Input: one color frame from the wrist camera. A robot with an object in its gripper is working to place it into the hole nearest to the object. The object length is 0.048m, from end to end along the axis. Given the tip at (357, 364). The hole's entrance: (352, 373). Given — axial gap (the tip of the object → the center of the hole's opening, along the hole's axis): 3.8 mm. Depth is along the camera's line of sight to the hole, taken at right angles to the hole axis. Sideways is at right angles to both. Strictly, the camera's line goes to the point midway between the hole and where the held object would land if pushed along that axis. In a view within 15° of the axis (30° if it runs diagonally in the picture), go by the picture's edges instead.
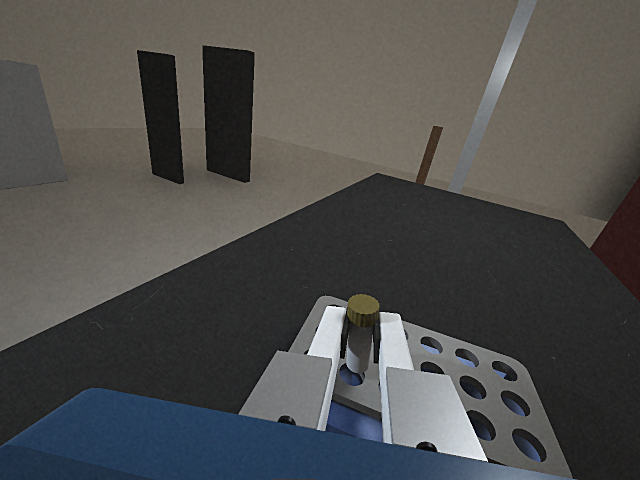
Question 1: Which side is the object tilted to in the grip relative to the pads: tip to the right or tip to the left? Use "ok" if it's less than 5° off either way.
ok

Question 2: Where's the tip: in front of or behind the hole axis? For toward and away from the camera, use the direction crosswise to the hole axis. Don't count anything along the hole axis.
behind

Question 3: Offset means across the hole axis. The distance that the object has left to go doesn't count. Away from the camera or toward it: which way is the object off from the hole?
away

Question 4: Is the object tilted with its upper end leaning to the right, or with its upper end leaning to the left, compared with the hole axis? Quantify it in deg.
left, 8.1°

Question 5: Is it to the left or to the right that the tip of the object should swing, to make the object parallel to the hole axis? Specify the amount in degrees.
left, 8.1°

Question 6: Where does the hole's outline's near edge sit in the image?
(348, 384)

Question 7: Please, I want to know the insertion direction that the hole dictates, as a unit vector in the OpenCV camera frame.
[-0.15, 0.88, 0.45]

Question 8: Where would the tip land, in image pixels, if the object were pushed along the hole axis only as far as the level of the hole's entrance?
(356, 368)
